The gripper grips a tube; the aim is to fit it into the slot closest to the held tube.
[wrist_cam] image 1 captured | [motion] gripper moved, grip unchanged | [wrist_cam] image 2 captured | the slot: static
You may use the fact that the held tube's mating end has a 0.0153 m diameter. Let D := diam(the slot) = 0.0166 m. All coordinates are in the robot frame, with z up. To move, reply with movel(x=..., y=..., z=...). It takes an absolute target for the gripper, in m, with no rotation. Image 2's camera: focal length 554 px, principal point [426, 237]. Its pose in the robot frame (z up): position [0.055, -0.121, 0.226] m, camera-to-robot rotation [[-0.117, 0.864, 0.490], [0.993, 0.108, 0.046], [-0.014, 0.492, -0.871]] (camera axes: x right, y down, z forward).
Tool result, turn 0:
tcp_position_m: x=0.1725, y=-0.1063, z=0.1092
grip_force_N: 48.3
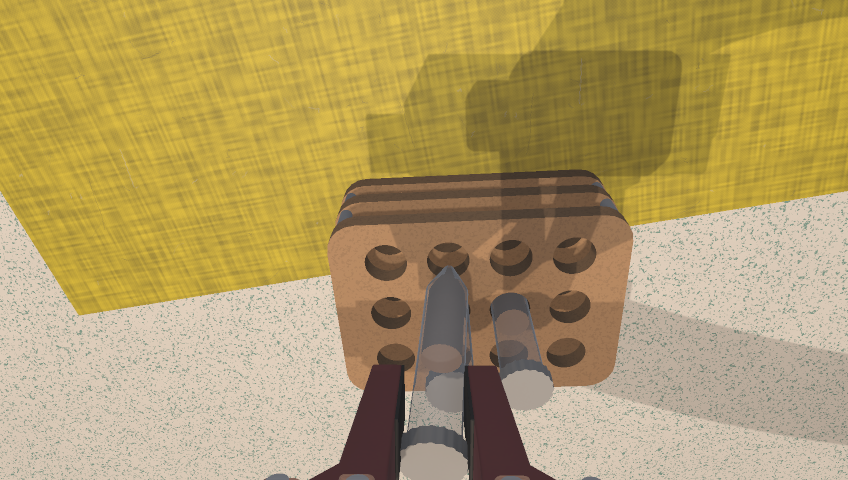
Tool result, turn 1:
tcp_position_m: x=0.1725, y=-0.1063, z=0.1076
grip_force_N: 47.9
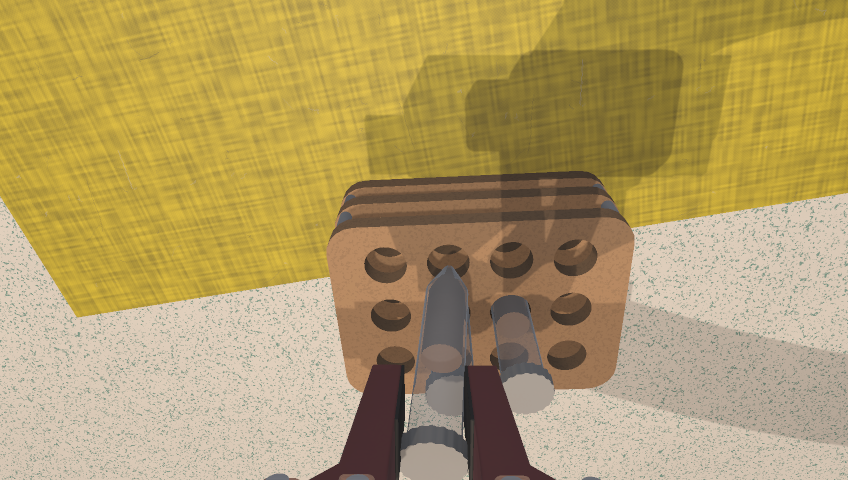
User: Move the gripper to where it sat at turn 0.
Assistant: movel(x=0.1725, y=-0.1063, z=0.1092)
